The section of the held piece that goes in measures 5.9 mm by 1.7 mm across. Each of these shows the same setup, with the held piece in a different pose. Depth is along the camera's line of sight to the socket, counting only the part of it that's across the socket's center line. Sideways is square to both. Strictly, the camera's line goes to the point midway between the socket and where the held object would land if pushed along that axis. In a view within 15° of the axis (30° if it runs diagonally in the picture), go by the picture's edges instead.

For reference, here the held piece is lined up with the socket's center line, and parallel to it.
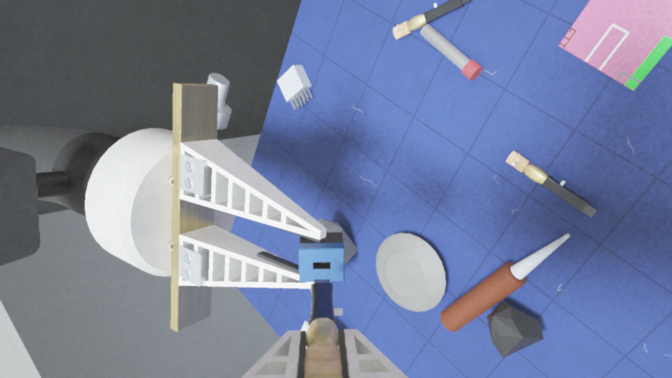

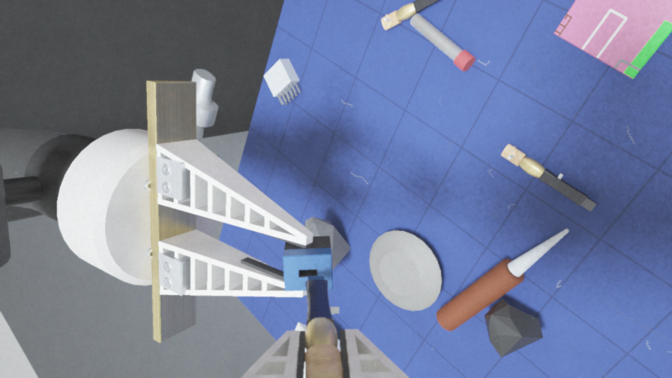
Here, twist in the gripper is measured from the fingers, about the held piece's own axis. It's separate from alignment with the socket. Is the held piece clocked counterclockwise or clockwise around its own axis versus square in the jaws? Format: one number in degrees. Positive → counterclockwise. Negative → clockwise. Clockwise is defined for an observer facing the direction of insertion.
0
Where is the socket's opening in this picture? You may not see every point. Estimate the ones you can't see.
(308, 273)
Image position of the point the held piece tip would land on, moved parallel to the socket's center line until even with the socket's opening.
(315, 272)

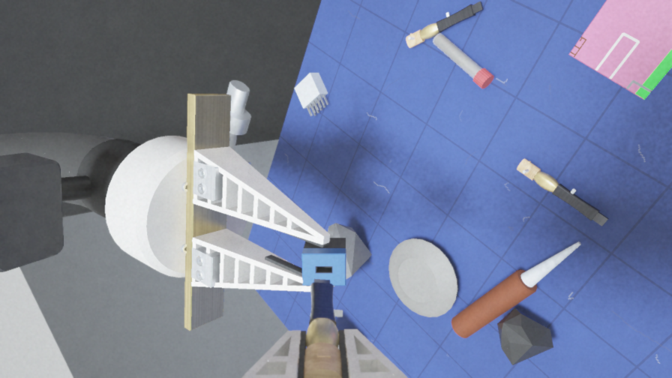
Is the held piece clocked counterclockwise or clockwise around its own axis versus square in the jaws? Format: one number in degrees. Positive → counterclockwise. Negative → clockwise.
-5
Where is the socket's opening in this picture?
(324, 269)
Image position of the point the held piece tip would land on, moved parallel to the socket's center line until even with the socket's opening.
(324, 260)

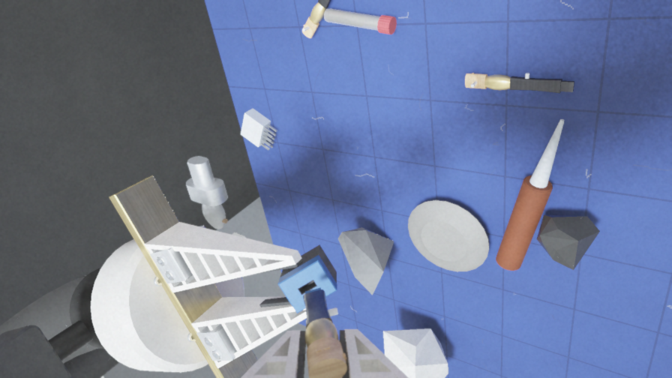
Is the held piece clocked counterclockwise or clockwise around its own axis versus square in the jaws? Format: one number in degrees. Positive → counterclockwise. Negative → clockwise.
+14
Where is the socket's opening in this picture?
(307, 287)
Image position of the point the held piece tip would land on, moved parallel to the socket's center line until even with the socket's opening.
(314, 283)

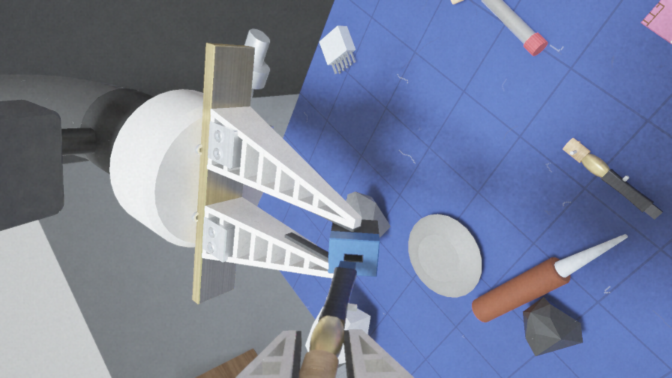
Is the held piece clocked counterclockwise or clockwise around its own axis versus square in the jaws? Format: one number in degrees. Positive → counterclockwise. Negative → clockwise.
-3
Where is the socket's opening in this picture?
(353, 258)
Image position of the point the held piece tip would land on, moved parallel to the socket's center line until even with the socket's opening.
(348, 260)

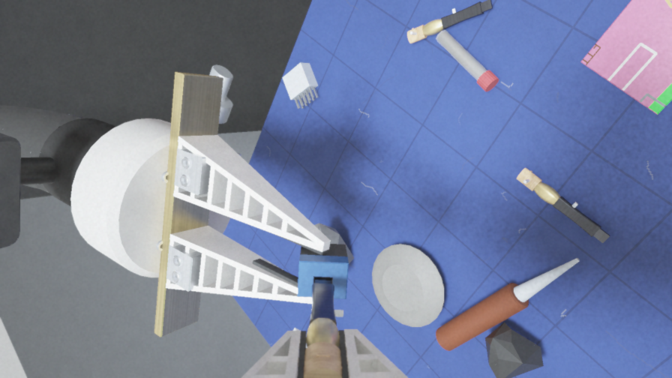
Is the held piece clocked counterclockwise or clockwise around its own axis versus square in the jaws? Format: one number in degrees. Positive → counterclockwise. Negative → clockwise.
-4
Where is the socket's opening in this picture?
(322, 280)
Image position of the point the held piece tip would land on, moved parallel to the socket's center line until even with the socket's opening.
(322, 280)

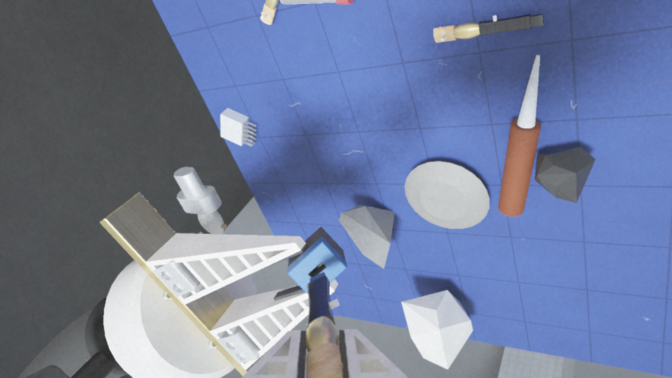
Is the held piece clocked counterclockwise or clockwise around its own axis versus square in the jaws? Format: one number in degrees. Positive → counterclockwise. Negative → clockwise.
+25
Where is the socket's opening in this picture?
(317, 270)
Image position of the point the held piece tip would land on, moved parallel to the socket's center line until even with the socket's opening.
(317, 270)

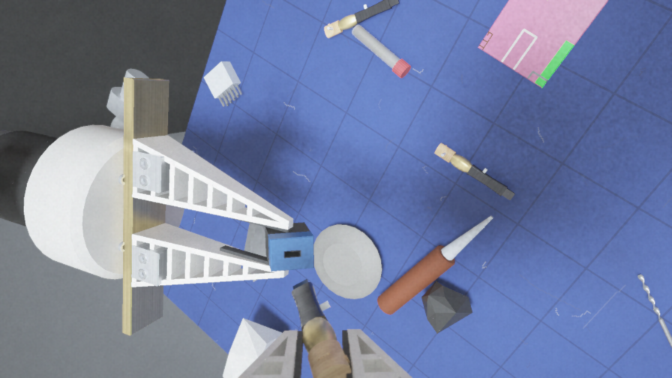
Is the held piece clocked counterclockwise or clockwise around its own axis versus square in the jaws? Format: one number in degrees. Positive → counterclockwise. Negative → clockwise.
+25
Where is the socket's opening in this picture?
(292, 254)
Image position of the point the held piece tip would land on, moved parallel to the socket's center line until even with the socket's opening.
(290, 260)
